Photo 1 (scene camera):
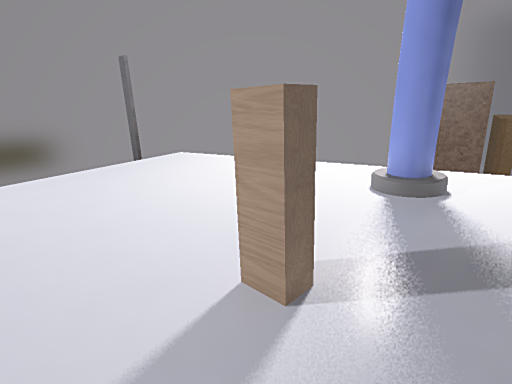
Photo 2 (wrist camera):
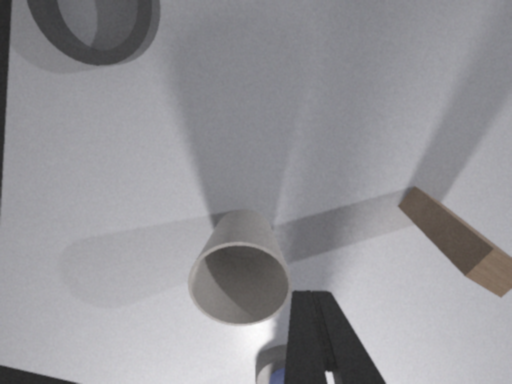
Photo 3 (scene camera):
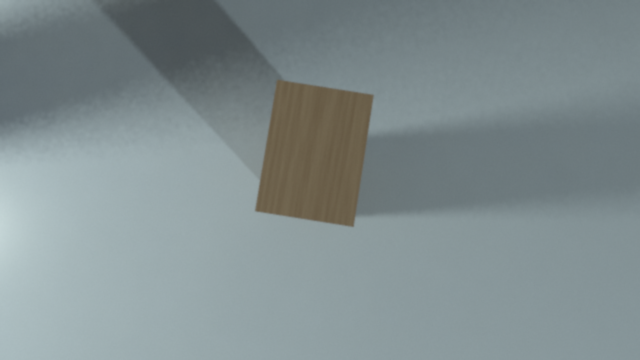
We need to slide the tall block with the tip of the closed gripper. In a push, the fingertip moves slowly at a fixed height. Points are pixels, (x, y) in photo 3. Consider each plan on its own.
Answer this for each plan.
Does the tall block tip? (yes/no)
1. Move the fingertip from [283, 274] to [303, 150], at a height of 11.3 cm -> yes
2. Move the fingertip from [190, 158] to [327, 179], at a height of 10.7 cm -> yes
